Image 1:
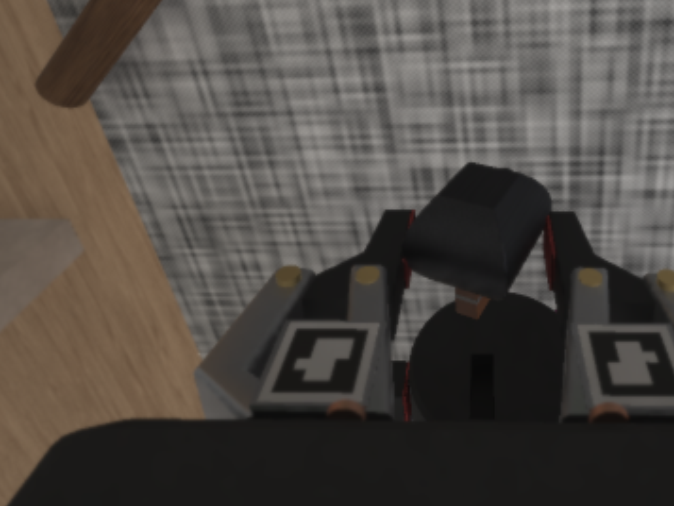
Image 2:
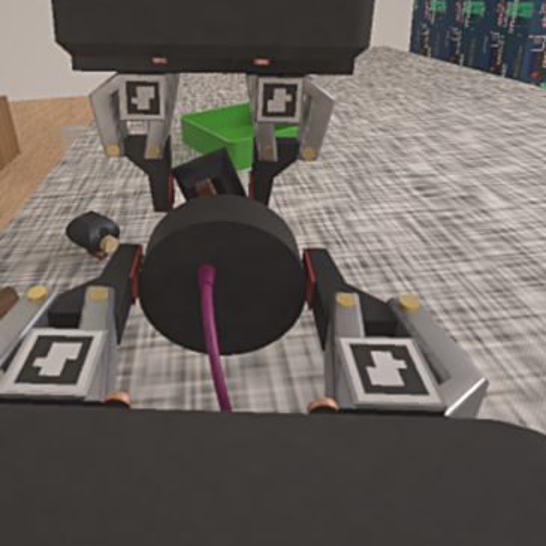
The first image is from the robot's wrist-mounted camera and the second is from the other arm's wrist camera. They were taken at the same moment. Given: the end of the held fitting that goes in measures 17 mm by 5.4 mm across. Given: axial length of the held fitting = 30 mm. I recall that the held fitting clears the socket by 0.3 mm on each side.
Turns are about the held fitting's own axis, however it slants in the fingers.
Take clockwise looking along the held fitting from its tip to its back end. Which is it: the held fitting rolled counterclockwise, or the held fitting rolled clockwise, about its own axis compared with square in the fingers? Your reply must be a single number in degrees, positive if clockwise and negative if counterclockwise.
-24

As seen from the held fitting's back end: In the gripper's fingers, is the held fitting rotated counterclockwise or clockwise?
Clockwise

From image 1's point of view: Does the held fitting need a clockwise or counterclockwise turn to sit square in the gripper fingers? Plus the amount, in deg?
Counterclockwise, 24°

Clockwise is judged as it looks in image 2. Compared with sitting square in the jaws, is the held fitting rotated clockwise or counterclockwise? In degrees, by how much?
Counterclockwise, 24°
